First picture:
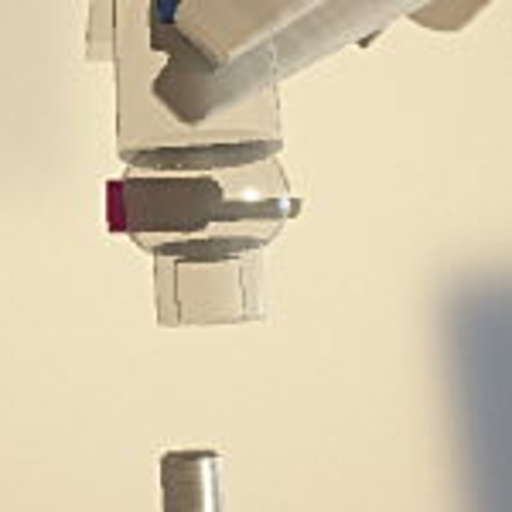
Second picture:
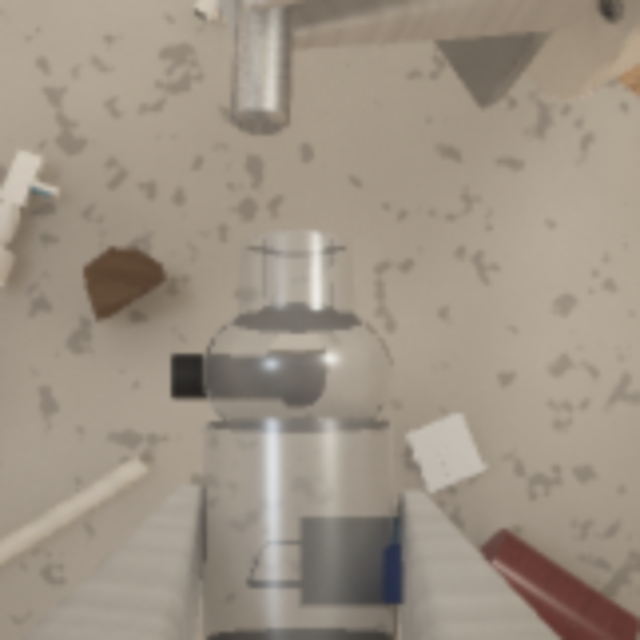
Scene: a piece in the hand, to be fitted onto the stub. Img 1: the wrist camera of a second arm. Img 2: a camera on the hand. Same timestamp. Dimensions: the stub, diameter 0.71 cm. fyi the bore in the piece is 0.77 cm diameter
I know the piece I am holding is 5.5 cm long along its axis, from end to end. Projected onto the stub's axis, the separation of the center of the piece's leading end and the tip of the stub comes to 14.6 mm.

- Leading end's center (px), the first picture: (211, 322)
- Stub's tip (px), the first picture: (189, 450)
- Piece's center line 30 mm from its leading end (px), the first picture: (195, 71)
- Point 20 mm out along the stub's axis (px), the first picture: (178, 282)
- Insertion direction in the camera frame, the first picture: [0.06, 0.96, -0.29]
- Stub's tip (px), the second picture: (260, 127)
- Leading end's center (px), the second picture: (297, 243)
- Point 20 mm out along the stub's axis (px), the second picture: (253, 295)
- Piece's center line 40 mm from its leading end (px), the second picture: (300, 613)
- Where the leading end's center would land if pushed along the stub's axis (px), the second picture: (300, 119)
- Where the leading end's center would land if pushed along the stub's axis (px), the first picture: (220, 451)
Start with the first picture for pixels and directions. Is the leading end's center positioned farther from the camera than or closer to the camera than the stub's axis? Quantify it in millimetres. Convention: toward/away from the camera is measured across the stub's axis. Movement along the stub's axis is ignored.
Closer, 4.1 mm
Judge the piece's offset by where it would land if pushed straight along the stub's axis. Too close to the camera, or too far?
Too close.
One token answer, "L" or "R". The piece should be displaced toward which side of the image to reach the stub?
L
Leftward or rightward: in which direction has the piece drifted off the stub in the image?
Rightward
